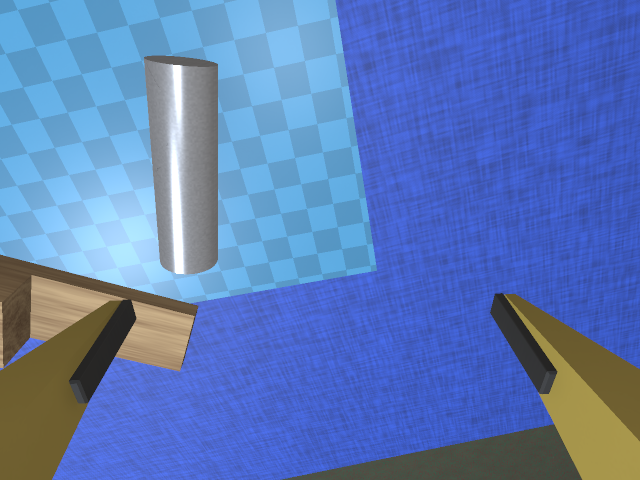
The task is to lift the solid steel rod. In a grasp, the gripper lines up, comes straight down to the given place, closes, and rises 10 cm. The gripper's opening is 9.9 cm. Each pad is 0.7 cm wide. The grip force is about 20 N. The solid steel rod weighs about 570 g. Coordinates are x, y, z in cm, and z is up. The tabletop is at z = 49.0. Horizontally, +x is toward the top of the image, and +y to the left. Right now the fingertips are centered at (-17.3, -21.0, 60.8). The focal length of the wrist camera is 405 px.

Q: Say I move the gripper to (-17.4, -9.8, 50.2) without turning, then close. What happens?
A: A finger hits the solid steel rod on the way in.

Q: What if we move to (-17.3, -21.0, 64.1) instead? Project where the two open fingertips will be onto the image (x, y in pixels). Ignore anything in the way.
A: (73, 410) and (553, 400)

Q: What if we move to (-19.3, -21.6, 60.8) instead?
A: (170, 362) and (498, 356)

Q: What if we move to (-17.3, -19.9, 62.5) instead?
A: (62, 354) and (475, 346)

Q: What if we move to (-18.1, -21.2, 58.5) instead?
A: (171, 284) and (465, 279)
